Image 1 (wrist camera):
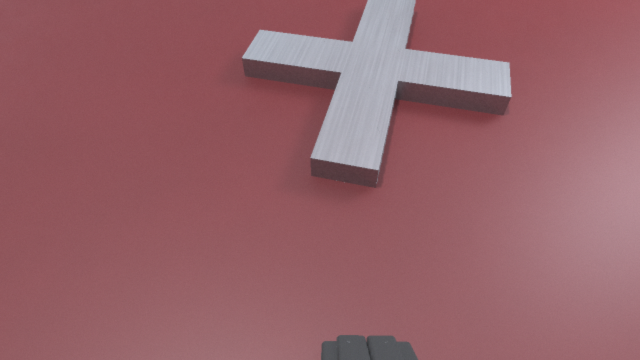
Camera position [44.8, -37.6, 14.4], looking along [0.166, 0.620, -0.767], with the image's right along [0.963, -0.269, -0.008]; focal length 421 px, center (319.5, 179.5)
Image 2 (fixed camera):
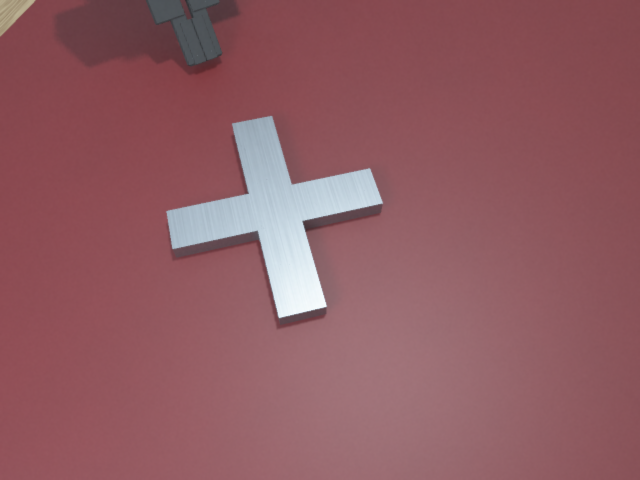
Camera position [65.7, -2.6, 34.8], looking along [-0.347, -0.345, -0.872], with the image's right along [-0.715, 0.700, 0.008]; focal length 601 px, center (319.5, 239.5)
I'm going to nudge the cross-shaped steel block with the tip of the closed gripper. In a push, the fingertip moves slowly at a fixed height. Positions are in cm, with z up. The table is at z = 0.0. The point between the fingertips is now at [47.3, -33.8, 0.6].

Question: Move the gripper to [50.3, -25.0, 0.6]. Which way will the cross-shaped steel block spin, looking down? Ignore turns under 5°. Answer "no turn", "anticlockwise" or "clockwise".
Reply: no turn
